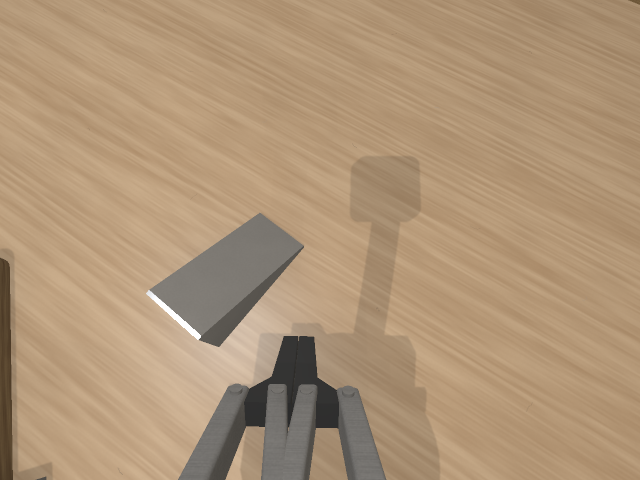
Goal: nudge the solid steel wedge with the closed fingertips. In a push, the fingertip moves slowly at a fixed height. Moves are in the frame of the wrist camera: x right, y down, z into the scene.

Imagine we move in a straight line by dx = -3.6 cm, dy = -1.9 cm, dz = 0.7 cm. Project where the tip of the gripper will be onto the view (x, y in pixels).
(223, 301)

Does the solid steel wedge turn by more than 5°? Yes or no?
Yes
